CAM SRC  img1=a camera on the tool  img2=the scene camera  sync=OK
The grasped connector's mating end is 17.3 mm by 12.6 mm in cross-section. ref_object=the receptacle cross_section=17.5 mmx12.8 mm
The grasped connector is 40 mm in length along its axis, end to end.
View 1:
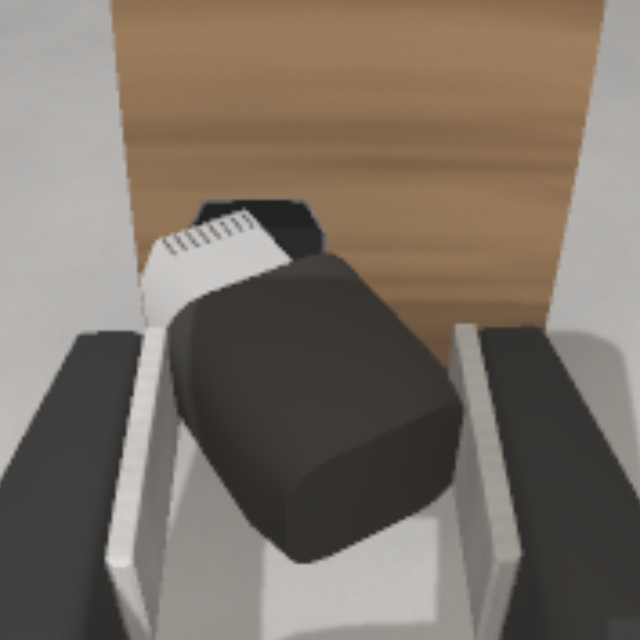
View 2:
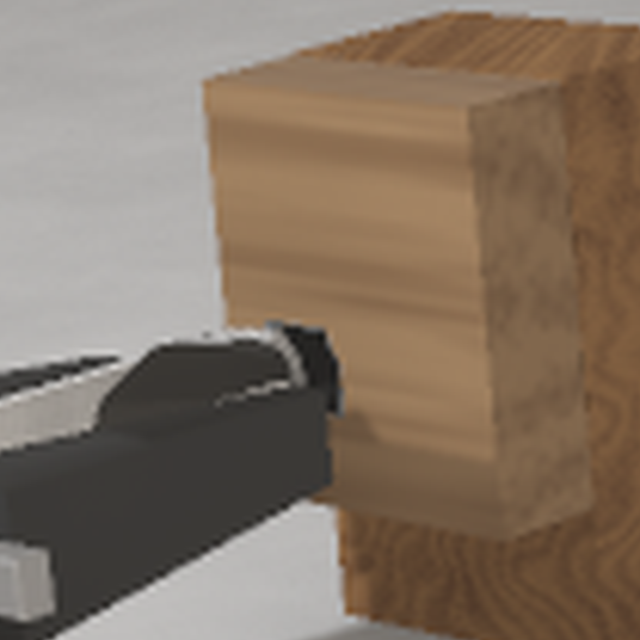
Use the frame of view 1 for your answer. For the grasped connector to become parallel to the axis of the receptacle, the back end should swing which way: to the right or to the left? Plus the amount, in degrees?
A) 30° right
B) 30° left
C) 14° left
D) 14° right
B
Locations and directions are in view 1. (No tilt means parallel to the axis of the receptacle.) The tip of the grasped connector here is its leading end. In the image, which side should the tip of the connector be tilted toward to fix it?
Right
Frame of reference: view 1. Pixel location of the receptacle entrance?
(255, 242)
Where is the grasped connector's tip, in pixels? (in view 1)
(203, 263)
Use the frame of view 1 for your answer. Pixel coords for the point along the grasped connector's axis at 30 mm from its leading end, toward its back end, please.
(328, 422)
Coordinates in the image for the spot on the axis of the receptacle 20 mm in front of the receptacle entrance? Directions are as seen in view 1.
(249, 345)
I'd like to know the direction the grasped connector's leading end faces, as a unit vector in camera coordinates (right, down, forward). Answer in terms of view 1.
[-0.51, -0.60, 0.61]
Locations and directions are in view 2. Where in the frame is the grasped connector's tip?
(247, 369)
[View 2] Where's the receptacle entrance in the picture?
(299, 367)
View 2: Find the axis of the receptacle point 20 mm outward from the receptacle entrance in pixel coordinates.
(200, 399)
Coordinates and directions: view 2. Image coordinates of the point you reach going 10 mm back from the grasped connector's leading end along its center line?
(228, 390)
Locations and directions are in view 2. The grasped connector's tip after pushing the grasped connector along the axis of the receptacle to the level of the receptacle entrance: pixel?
(270, 361)
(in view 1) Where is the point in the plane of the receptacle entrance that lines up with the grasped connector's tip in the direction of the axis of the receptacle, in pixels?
(206, 242)
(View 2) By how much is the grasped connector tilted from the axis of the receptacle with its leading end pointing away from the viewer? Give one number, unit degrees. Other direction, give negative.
28
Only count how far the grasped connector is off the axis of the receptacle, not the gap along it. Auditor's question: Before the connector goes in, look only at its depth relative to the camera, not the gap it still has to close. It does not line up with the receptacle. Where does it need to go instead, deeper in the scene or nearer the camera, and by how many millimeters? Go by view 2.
Nearer the camera, 6 mm
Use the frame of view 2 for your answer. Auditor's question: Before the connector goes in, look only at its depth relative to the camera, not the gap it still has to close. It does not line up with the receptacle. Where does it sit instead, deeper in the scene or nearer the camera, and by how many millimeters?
Deeper in the scene, 6 mm
